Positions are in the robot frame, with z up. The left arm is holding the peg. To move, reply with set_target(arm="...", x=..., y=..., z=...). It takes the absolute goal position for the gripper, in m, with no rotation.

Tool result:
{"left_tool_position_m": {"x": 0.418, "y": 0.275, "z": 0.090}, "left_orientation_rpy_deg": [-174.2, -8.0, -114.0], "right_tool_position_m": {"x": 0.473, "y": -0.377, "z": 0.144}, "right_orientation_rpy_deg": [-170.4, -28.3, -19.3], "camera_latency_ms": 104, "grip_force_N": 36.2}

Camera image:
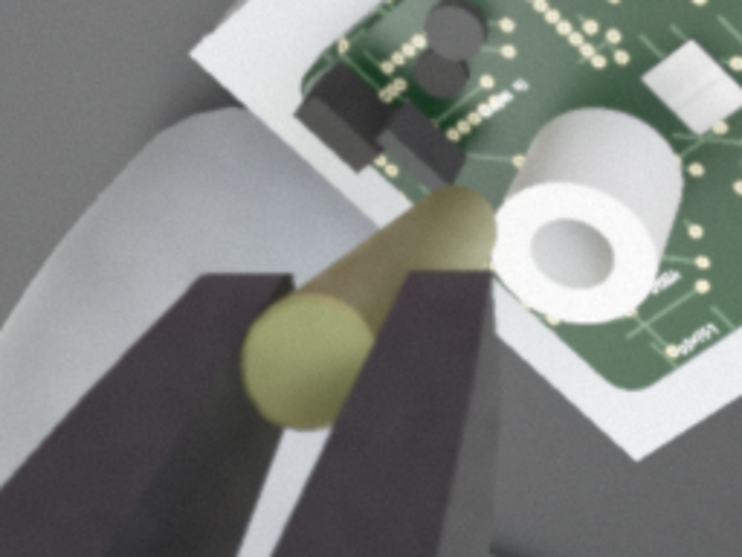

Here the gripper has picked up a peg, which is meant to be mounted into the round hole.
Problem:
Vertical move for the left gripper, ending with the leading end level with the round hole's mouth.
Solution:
set_target(arm="left", x=0.418, y=0.275, z=0.080)
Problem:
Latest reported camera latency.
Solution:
104 ms
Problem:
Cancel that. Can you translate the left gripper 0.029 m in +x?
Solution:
set_target(arm="left", x=0.447, y=0.275, z=0.090)
